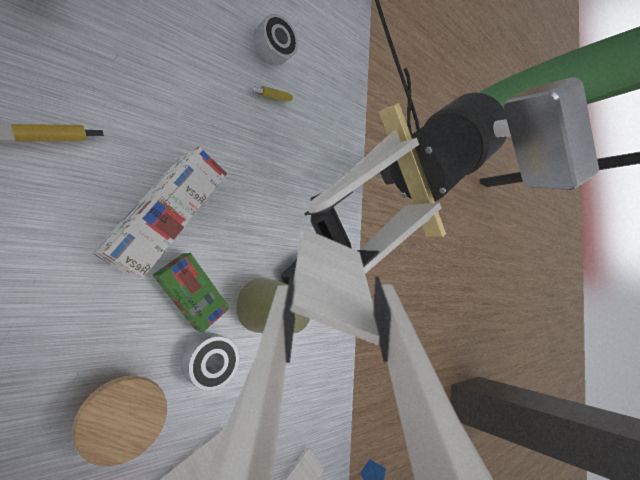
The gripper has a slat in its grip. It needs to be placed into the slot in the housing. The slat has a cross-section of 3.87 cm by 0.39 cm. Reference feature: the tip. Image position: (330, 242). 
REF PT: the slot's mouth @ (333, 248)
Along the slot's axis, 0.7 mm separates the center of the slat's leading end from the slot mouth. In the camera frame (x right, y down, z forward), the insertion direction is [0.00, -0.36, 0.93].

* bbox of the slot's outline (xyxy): [316, 220, 349, 275]
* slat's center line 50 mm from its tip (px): (333, 280)
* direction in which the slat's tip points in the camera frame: [0.00, -0.36, 0.93]
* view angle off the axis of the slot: 23°
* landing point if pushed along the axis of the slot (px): (330, 242)
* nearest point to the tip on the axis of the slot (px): (333, 249)
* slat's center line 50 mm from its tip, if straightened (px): (333, 280)
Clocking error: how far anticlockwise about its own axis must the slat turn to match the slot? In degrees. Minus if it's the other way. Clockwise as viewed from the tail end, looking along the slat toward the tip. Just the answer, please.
-40
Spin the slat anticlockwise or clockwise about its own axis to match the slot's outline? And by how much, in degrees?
clockwise, 40°
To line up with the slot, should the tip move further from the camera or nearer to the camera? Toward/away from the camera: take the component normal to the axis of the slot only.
further
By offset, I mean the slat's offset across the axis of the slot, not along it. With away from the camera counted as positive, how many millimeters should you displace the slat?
4.5 mm
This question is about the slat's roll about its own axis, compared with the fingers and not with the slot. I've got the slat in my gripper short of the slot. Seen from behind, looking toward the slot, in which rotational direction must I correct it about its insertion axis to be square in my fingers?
Counter-clockwise
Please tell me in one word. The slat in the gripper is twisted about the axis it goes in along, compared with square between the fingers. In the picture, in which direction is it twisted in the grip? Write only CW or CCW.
CW
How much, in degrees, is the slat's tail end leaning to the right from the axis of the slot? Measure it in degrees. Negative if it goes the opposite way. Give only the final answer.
0
